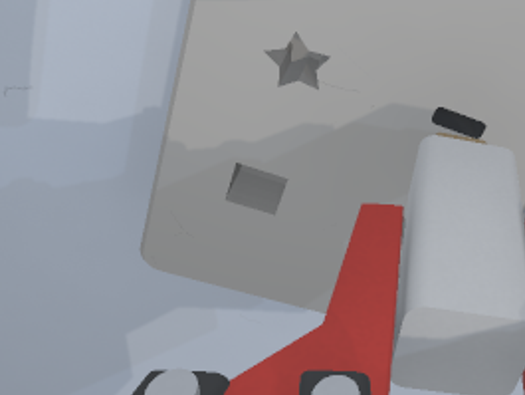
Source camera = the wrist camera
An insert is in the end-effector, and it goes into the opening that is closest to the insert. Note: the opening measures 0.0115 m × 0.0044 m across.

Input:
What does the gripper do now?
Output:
Twist the insert 12 degrees clockwise, as seen from its rear end. Then push it straight in.

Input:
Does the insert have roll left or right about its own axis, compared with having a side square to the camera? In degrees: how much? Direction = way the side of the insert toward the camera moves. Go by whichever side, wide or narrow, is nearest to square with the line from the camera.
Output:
right, 13 degrees

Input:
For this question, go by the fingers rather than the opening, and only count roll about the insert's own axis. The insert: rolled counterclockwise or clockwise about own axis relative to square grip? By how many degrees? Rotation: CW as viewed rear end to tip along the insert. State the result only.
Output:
clockwise, 6 degrees
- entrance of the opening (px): (458, 123)
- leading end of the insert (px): (459, 142)
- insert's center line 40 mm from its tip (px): (461, 308)
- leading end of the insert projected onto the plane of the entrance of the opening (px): (458, 123)
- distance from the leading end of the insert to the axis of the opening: 0.1 mm
